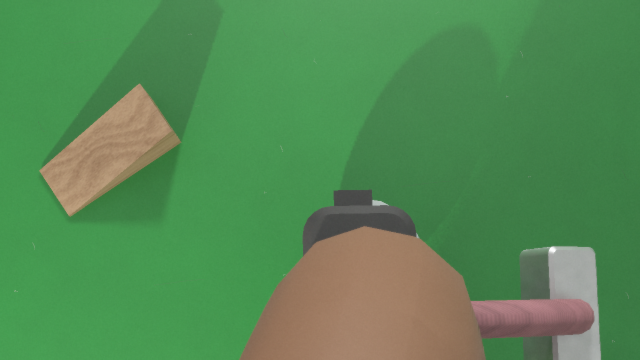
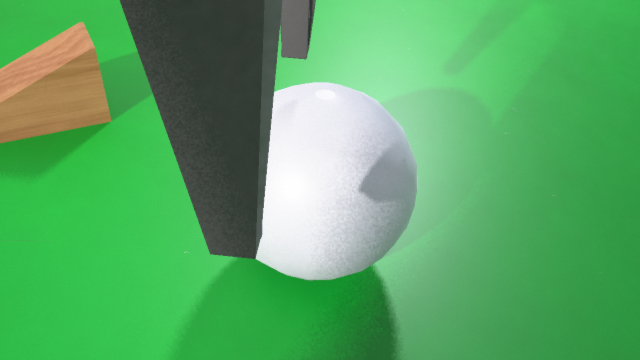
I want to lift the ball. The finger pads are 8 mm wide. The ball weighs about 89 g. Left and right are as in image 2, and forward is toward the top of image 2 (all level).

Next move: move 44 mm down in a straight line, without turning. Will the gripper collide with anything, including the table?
Yes.
